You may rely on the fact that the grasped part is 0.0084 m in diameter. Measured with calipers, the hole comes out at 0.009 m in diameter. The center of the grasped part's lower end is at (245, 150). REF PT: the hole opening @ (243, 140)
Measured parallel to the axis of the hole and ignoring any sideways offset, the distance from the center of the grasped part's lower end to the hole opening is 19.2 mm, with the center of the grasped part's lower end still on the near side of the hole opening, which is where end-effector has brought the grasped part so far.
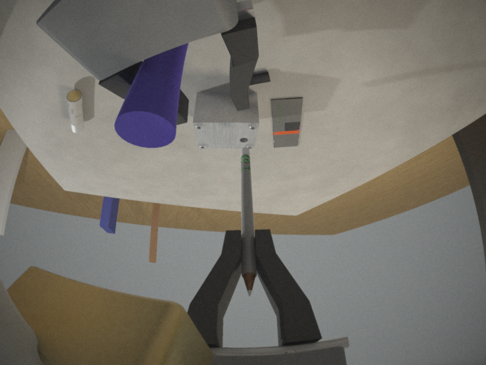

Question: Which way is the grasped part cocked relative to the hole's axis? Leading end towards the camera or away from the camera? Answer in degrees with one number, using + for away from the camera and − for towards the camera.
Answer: 28
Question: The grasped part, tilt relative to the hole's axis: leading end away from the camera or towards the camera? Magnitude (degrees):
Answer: away, 28°
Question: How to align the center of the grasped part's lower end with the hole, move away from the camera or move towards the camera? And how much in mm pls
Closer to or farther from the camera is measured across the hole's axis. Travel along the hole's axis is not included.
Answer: away, 12 mm
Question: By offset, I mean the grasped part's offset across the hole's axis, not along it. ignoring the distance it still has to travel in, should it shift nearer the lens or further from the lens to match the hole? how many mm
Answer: further from the lens, 12 mm
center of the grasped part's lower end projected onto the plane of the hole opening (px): (244, 133)
